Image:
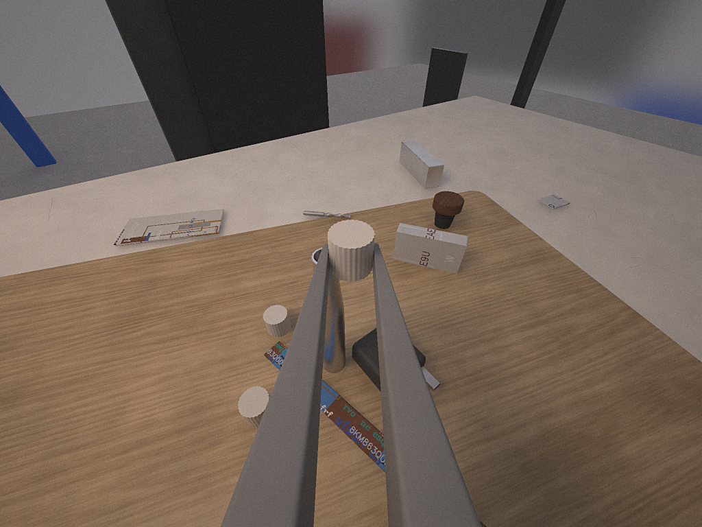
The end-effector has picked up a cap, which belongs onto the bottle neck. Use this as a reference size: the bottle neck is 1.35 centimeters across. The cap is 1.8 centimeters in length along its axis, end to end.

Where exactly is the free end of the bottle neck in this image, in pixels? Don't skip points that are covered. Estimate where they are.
[324, 256]

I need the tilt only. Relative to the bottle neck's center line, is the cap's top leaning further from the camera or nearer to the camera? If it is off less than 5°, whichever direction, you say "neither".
neither

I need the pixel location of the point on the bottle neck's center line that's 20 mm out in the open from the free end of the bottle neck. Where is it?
[321, 222]

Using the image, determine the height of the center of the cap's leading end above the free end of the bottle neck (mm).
6 mm

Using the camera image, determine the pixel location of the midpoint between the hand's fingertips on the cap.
[351, 250]

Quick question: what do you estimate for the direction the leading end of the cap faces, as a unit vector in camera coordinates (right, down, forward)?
[0.00, 0.72, 0.69]

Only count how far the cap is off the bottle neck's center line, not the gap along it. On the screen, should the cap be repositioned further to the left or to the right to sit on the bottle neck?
It should be repositioned further to the left.

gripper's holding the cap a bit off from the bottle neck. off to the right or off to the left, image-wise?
to the right

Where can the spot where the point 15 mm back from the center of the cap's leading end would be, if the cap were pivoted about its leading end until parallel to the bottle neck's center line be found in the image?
[351, 239]

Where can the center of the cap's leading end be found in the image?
[351, 265]

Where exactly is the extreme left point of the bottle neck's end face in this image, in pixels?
[311, 256]

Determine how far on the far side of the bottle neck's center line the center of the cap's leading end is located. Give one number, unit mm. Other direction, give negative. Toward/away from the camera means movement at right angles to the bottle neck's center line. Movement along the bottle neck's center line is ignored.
-14

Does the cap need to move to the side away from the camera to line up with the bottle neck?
Yes

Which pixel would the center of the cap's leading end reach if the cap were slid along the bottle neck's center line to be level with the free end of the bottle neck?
[351, 275]
